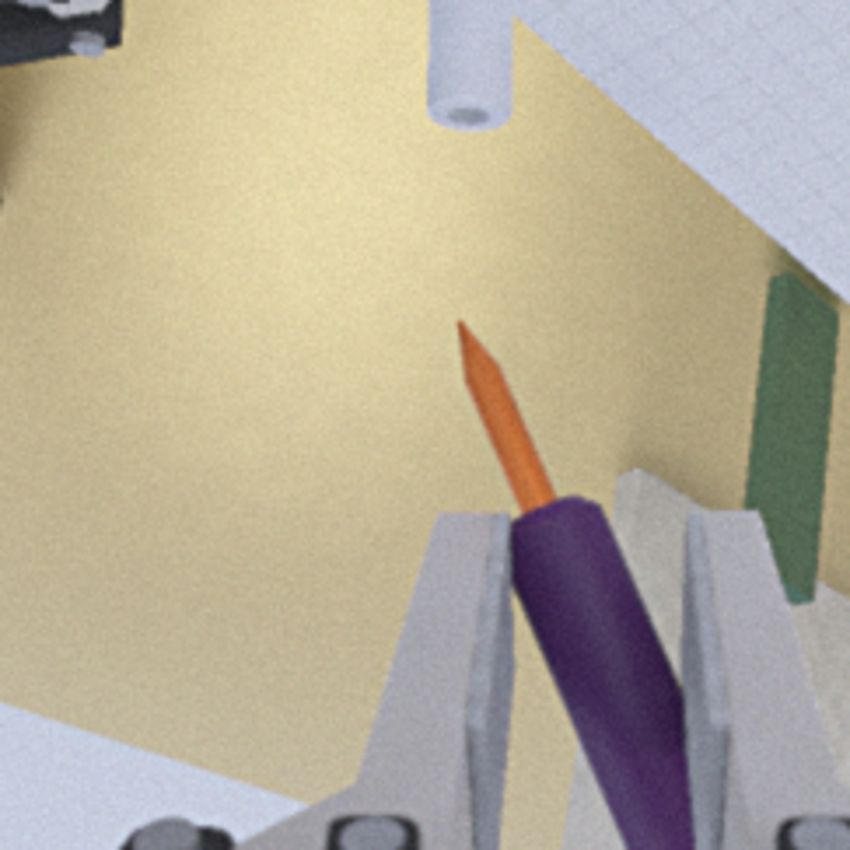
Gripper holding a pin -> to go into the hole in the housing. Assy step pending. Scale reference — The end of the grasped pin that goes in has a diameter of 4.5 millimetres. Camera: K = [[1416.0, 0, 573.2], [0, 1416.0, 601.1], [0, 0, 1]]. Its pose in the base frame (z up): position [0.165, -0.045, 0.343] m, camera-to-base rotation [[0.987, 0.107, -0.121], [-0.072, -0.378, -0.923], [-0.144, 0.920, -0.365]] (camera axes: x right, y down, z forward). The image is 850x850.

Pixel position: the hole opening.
(469, 116)

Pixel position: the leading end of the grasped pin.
(459, 321)

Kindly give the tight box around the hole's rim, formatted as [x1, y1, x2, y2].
[447, 108, 491, 125]

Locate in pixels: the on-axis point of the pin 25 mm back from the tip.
(547, 523)

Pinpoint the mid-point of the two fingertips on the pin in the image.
(597, 592)

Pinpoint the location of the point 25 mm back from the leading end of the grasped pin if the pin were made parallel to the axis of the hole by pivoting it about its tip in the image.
(457, 542)

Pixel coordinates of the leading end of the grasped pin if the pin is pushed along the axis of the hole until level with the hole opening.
(460, 127)

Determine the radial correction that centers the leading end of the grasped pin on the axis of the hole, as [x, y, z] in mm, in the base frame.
[1.5, 2.8, 0.8]

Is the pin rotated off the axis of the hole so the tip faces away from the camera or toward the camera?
away

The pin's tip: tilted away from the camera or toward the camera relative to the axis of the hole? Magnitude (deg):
3.2 deg away

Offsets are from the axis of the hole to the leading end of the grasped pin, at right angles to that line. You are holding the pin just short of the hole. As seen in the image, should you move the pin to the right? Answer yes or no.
Yes

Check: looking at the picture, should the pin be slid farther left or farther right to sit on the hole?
Farther right

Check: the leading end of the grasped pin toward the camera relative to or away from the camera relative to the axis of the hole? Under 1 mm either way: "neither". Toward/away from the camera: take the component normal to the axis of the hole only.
away

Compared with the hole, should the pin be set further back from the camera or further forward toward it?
Further forward

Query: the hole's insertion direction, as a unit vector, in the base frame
[-0.11, 0.33, -0.94]

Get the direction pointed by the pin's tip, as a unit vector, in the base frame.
[-0.50, 0.31, -0.81]

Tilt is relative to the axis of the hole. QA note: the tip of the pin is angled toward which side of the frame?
Left

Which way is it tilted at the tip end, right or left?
left
